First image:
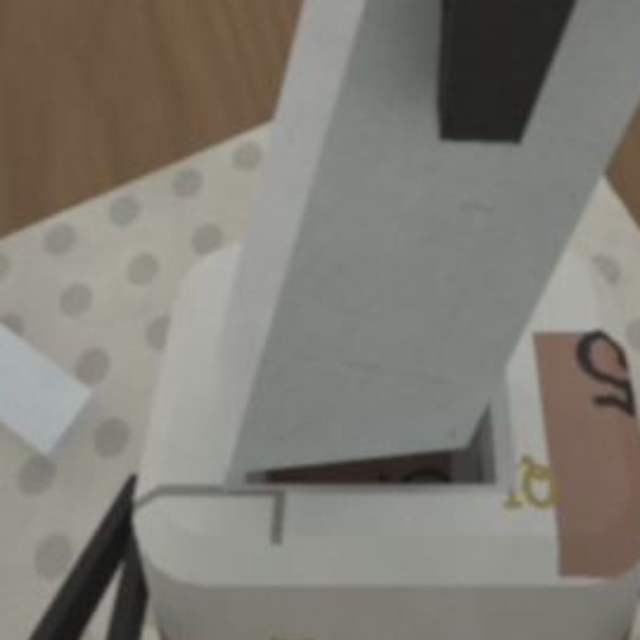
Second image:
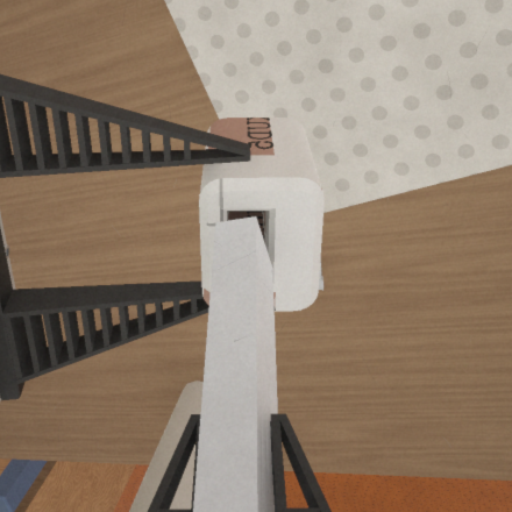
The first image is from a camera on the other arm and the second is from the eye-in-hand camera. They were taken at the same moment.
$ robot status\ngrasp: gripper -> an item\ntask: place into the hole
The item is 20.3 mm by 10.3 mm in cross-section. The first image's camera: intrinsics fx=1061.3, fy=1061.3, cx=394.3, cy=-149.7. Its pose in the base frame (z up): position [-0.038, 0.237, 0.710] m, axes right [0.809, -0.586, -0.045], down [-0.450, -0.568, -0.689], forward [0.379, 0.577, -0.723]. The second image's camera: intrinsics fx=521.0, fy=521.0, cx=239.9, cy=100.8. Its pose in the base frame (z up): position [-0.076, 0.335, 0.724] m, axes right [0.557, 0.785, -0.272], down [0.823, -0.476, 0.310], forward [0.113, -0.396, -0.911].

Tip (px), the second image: (245, 245)
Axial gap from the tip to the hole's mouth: 2.8 mm
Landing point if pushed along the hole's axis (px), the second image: (245, 239)

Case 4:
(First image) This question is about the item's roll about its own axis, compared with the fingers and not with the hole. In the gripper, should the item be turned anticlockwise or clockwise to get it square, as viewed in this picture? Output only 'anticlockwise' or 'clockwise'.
clockwise

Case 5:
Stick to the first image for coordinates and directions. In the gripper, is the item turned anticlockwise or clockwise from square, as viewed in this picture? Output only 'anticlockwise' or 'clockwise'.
anticlockwise
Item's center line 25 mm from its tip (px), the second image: (243, 337)
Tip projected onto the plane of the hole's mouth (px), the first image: (340, 418)

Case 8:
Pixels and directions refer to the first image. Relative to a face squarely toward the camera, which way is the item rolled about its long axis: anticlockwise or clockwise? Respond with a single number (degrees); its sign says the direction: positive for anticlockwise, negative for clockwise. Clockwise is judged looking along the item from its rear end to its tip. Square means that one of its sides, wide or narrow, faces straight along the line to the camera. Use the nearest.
30
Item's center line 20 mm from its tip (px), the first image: (394, 251)
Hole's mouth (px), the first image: (371, 410)
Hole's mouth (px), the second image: (247, 247)
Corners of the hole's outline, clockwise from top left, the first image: (257, 352), (487, 352), (498, 474), (242, 474)

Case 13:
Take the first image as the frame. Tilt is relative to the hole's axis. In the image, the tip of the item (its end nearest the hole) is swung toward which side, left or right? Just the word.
left

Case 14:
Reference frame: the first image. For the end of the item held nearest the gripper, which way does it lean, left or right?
right
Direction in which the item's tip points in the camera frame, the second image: [0.02, -0.57, 0.82]
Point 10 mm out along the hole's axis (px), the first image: (370, 337)

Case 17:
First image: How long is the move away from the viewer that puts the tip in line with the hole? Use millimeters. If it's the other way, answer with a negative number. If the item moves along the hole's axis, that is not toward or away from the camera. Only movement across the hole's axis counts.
0.6

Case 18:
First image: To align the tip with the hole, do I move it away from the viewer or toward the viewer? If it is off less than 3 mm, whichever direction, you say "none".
none

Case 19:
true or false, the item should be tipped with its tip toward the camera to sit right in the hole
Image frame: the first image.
true

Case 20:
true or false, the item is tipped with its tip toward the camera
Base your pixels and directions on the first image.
false

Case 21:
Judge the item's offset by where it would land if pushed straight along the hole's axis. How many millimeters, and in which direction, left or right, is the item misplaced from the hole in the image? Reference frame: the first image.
2.8 mm, left

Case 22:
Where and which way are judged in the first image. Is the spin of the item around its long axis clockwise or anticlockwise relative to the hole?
Anticlockwise
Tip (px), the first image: (339, 399)
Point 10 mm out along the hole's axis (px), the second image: (248, 273)
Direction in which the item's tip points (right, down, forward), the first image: [-0.23, 0.83, 0.51]
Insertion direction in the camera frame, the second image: [-0.01, -0.36, 0.93]

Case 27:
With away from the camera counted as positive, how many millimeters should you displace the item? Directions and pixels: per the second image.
2.7 mm

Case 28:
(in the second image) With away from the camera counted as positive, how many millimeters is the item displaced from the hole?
-2.7 mm

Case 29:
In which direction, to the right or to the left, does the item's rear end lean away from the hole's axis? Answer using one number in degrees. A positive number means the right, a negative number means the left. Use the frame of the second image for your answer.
-2

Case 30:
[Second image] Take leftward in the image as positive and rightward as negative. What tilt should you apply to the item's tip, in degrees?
2°

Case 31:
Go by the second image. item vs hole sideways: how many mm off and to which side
0.7 mm, left

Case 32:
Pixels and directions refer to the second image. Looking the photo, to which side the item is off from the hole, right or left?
Left
